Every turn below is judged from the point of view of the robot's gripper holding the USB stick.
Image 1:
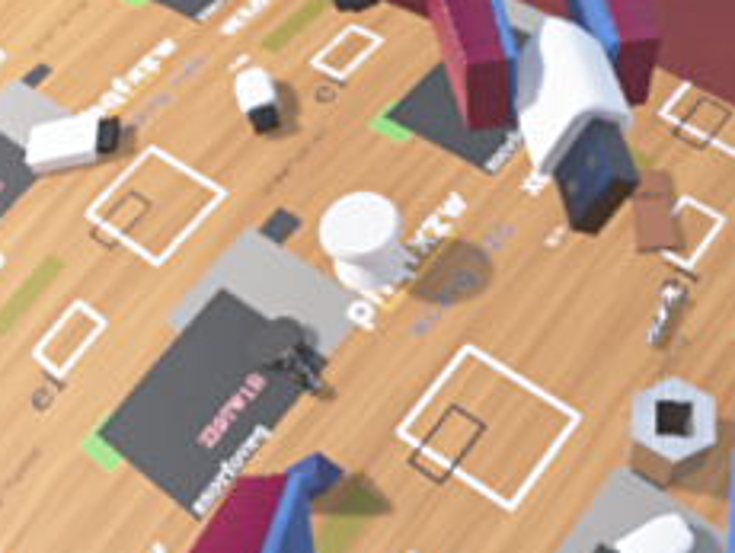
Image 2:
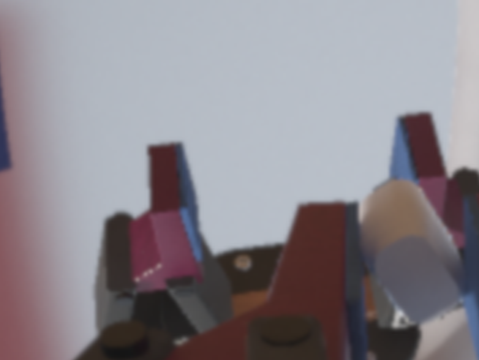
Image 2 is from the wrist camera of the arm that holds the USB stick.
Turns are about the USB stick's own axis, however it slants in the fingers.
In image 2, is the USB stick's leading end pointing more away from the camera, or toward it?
Away

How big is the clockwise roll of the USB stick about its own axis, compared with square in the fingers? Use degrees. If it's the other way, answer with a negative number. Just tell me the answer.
-30
